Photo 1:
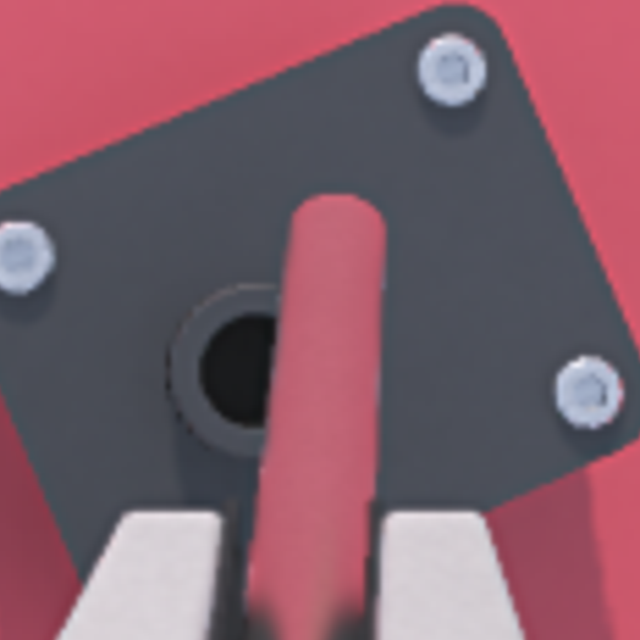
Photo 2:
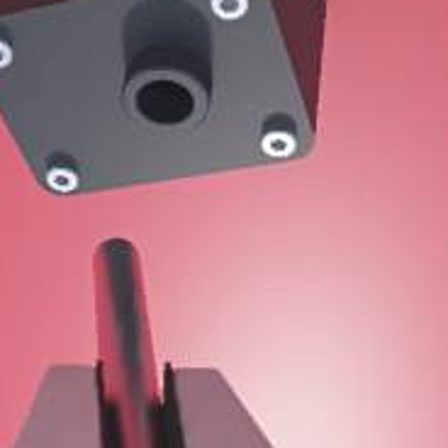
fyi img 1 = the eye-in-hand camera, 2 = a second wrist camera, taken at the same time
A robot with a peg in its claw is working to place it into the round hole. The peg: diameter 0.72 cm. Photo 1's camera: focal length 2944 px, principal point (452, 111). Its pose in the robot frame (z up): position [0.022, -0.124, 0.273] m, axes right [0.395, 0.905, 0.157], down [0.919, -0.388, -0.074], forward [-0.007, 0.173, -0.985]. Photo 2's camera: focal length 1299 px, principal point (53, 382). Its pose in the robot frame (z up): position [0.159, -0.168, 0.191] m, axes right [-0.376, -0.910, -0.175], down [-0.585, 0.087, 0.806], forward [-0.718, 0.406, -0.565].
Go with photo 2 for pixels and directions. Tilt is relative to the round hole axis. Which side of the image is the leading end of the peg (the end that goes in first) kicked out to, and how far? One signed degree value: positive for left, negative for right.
6°

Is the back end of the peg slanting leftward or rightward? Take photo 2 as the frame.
It slants rightward.
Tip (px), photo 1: (336, 239)
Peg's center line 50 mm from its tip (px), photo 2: (131, 414)
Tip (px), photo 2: (116, 260)

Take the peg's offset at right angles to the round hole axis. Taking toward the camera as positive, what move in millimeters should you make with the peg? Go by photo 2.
10 mm

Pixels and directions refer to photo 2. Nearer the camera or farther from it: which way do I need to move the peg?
Nearer the camera.
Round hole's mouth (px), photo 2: (164, 103)
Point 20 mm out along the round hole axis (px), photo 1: (282, 374)
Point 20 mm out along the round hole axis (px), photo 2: (147, 196)
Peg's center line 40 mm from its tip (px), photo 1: (312, 547)

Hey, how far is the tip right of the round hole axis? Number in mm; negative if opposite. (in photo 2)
-3

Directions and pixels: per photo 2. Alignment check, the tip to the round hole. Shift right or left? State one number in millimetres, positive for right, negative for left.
3
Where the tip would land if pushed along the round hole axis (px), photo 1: (300, 249)
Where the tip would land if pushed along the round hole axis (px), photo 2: (138, 144)

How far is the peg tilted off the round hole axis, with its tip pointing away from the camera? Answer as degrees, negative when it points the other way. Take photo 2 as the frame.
29

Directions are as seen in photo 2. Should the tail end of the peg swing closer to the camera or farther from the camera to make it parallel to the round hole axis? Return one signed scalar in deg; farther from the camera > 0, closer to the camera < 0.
29
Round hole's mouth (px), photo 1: (257, 371)
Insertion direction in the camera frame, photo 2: [0.17, -0.81, 0.57]
